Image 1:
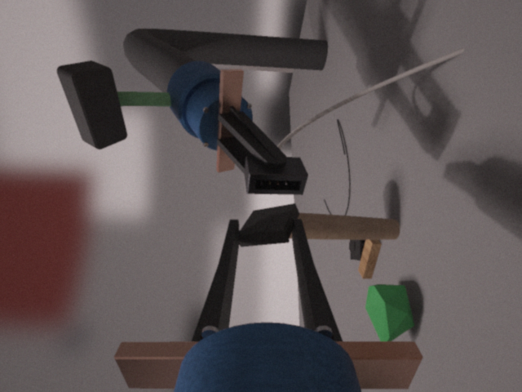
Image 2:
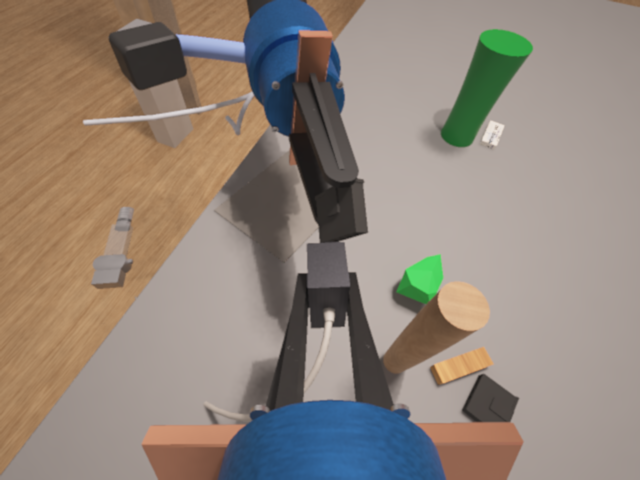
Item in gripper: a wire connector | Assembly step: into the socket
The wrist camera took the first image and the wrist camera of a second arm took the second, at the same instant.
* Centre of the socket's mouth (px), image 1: (278, 185)
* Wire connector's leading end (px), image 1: (275, 211)
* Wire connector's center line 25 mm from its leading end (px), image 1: (263, 234)
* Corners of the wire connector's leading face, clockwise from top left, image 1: (253, 210), (295, 202), (299, 213), (258, 219)
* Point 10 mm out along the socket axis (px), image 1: (281, 194)
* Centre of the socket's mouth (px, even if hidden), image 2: (325, 267)
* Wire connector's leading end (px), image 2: (342, 238)
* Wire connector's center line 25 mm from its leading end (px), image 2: (338, 195)
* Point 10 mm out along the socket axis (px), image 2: (324, 252)
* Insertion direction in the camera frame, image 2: [0.05, 0.78, -0.63]
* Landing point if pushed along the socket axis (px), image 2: (345, 263)
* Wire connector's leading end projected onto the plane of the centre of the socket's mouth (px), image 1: (272, 196)

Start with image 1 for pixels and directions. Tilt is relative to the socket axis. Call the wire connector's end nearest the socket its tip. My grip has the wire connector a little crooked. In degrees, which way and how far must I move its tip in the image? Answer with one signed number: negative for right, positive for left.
26°

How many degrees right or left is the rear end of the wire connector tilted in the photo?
26° left.

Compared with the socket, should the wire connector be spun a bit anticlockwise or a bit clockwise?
clockwise

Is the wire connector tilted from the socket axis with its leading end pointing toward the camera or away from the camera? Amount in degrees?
Away, 13°

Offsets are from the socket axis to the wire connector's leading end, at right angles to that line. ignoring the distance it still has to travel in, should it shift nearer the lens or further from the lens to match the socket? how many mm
nearer the lens, 9 mm

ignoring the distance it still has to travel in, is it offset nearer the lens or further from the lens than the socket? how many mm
further from the lens, 9 mm

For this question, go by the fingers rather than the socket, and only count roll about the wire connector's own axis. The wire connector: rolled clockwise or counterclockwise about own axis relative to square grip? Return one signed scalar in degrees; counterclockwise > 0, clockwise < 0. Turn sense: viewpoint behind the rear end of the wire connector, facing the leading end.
24
